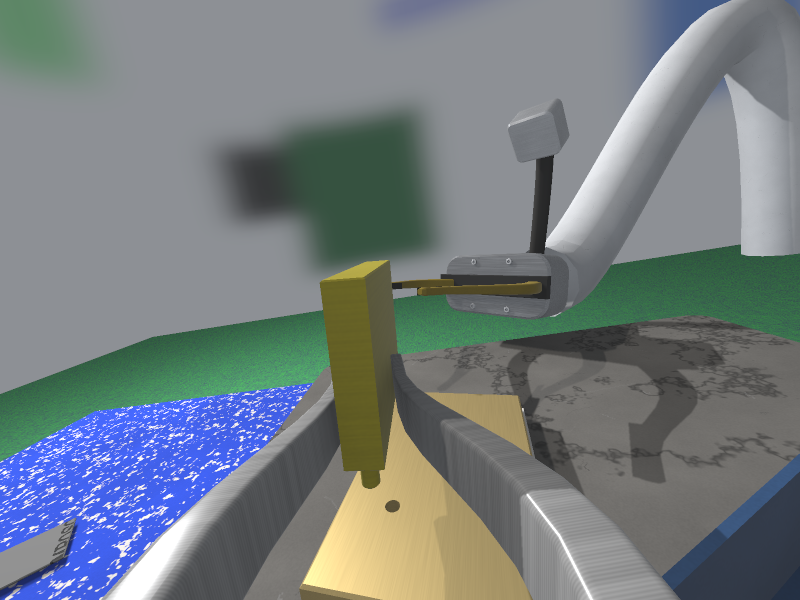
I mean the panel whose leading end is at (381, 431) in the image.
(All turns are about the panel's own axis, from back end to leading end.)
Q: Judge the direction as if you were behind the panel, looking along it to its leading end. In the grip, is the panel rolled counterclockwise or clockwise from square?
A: Clockwise
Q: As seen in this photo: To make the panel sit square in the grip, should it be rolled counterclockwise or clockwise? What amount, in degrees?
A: 9° counterclockwise
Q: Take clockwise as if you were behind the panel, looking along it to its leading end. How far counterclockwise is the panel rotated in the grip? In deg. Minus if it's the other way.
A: -9
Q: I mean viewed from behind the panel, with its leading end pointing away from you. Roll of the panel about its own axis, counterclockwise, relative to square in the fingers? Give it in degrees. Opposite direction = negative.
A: -9
